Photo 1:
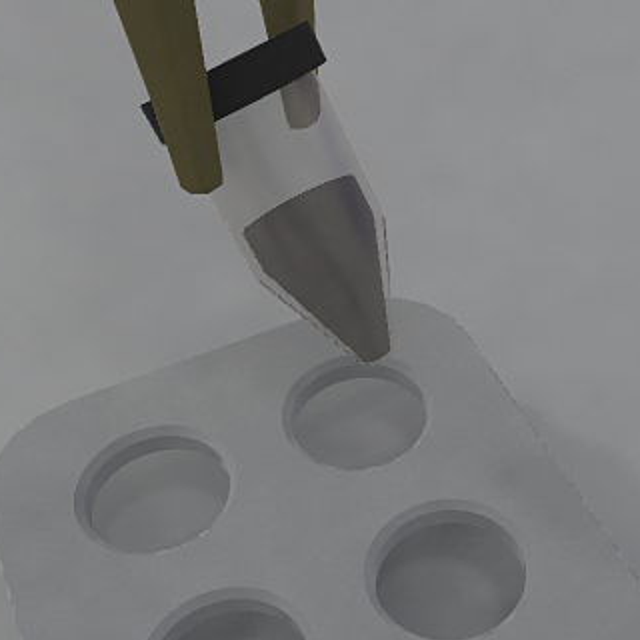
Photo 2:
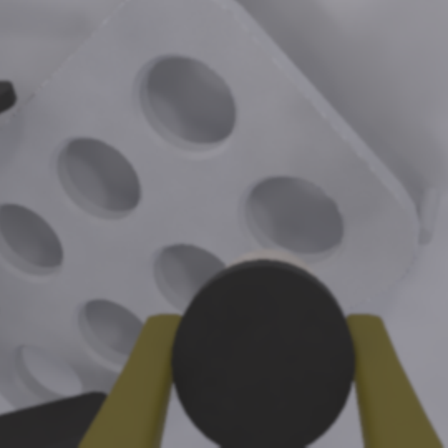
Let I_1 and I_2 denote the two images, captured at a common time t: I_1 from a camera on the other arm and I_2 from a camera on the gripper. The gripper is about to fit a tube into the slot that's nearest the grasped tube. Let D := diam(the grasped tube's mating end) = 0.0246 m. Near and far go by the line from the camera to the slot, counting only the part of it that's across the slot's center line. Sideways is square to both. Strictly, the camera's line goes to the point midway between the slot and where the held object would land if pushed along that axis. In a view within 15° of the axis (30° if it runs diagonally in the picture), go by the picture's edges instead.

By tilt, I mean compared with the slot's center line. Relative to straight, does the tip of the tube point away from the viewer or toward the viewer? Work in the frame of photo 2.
away
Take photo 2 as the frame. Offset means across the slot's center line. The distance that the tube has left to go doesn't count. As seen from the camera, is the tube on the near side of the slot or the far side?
far
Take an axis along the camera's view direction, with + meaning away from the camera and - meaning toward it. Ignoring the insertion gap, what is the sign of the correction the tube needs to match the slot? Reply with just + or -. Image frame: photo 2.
-
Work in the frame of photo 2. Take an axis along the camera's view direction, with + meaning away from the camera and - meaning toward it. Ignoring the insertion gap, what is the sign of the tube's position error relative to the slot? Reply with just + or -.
+
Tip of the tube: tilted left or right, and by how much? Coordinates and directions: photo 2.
Left by 4°
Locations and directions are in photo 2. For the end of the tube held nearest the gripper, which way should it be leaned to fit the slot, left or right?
left
